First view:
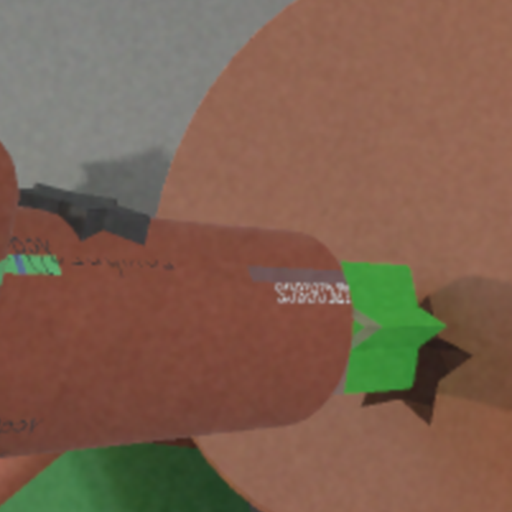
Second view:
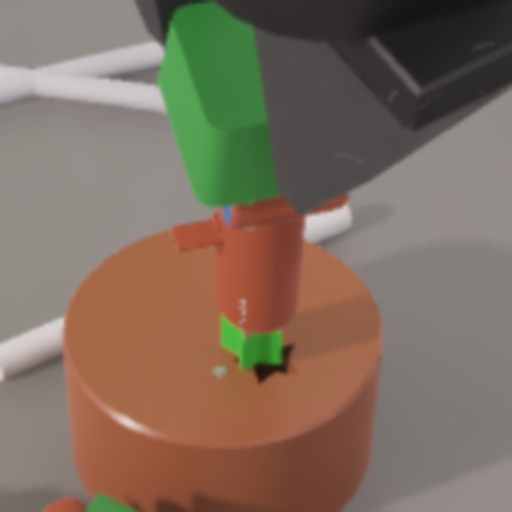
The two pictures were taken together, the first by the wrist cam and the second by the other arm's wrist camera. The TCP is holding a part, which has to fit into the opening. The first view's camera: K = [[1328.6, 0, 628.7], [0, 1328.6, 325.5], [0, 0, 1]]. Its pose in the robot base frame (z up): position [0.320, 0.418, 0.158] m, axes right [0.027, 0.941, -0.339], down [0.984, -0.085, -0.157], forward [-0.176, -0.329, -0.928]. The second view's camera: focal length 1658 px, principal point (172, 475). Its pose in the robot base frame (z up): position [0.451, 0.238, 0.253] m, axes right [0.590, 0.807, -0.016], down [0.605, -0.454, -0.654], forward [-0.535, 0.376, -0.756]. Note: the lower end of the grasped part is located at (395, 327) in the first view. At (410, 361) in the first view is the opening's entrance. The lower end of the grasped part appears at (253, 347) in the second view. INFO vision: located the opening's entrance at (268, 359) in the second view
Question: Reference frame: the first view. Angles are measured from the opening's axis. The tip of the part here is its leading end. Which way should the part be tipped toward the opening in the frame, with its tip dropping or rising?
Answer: dropping
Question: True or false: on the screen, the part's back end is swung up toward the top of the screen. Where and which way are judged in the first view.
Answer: False
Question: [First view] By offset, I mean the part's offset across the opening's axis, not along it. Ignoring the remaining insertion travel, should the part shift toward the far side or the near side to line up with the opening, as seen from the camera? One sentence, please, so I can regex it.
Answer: It should shift toward the near side.
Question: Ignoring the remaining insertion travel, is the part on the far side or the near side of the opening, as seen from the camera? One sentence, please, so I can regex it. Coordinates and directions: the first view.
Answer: It is on the far side.
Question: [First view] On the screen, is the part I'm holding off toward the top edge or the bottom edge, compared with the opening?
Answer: top
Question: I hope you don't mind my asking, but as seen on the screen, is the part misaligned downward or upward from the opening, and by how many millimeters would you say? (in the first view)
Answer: Upward, 2.5 mm
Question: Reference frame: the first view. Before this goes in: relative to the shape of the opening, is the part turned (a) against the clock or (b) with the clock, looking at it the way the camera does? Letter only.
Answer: b
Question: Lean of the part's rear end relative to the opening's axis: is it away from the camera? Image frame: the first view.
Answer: yes
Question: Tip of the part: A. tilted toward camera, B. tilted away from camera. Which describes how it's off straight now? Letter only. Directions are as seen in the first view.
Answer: A
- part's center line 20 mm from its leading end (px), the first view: (232, 329)
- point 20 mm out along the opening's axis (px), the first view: (273, 324)
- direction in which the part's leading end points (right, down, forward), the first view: [0.43, -0.01, 0.90]
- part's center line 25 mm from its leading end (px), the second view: (258, 254)
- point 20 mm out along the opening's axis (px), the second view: (271, 268)
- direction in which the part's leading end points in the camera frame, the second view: [0.01, 0.50, 0.87]
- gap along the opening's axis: 1.0 mm
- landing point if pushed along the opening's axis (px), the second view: (253, 351)
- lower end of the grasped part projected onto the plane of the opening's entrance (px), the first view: (401, 329)
